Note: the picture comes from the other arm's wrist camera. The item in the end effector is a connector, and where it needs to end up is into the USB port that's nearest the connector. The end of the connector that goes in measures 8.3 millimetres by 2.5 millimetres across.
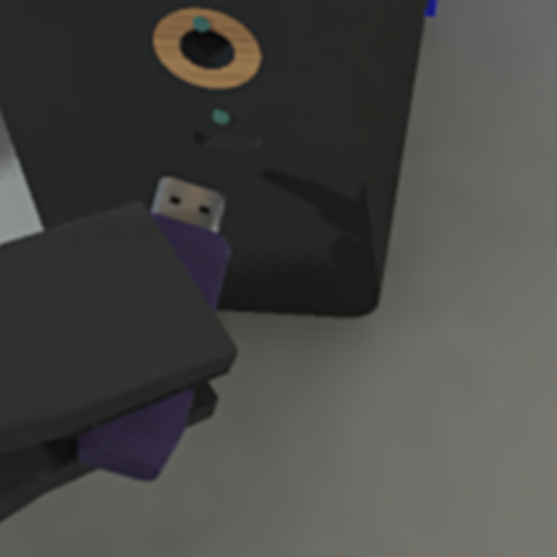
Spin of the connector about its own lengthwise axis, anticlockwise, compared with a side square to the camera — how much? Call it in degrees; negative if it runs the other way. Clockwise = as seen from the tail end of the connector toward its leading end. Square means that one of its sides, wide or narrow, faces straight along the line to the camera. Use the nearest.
-1
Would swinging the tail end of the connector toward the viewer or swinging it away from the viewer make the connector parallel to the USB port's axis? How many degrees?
1 deg toward
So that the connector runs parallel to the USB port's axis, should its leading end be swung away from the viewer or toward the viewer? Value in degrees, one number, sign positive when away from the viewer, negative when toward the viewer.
1
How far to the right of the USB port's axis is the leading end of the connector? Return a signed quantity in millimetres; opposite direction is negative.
-2.6
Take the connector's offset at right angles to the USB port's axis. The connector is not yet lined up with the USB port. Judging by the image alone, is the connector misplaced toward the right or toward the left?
Toward the left
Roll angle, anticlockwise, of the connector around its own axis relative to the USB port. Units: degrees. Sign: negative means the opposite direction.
-21
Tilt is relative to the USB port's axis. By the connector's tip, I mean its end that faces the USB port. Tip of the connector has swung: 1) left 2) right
2
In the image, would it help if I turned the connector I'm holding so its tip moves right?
No
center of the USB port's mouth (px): (226, 139)
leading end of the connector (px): (193, 190)
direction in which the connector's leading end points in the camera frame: [0.14, -0.87, 0.48]
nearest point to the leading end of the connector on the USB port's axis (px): (215, 191)
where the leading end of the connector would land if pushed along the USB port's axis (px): (205, 138)
